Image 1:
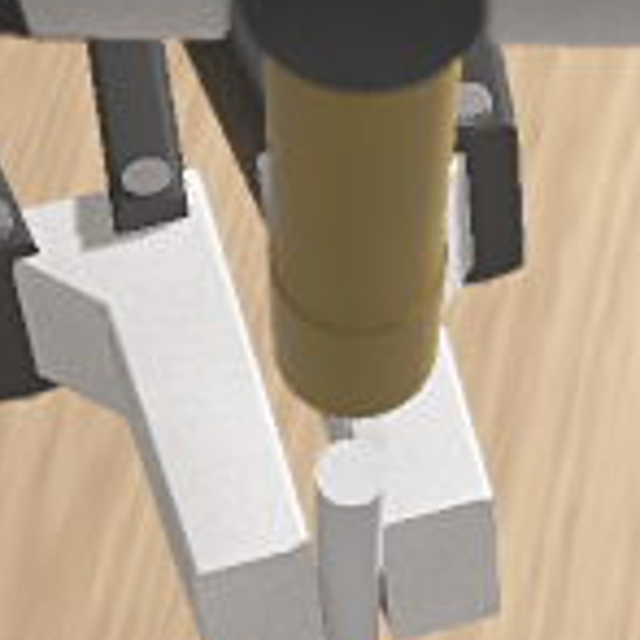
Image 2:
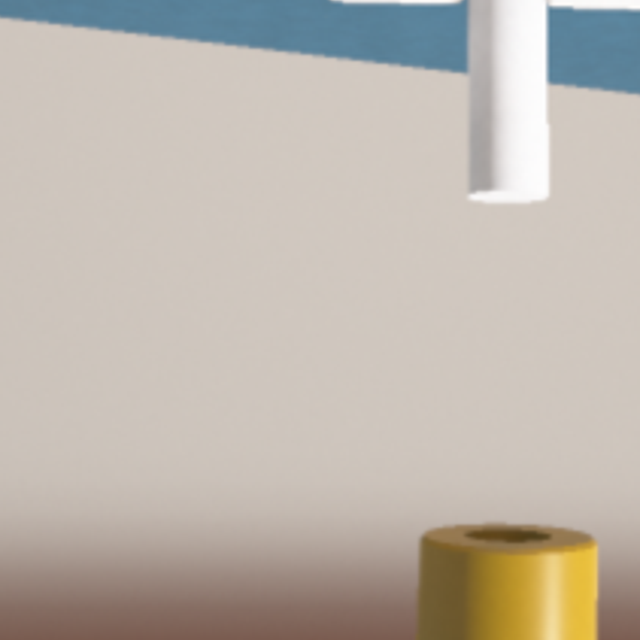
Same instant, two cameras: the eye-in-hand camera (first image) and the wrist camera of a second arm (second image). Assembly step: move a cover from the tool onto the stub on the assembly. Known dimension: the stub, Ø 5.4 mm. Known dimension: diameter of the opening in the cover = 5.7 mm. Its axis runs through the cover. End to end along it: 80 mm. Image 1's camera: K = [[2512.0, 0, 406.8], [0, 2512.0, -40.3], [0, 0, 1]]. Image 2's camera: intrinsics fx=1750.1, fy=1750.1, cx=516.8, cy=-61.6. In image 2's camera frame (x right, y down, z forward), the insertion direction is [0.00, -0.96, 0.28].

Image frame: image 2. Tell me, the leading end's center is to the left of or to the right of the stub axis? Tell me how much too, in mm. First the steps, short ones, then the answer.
Leading end at (508, 535), stub at (507, 196)
Gap along the axis ≈ 22.0 mm
Pushed straight on, it lands at (508, 196)
Its miss has a component of 0.4 px right
Scale that way ≈ 14.62 px/mm
Offset = 0.4 / 14.62 = 0.0 mm
Answer: 0.0 mm
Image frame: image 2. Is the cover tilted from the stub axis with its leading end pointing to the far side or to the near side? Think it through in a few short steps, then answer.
If it were straight, the cover would be seen about 93° from end-on
It's seen about 98° from end-on
Its tail end leans 98 - 93 = 5° to the far side, so its leading end points to the near side
Answer: Near side
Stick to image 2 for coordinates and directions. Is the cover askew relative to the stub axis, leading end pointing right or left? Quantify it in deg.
2 deg right
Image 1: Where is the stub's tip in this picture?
(351, 472)
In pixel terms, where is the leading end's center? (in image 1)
(355, 341)
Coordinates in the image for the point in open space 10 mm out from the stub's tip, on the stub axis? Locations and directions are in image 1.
(352, 415)
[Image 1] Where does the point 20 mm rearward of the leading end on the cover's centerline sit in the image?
(358, 220)
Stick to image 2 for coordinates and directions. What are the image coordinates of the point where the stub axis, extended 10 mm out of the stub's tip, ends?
(507, 346)
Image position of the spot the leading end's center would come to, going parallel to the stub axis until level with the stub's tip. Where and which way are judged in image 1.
(352, 473)
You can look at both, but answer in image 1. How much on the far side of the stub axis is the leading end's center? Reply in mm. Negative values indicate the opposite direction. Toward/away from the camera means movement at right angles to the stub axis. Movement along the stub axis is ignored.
-0.1
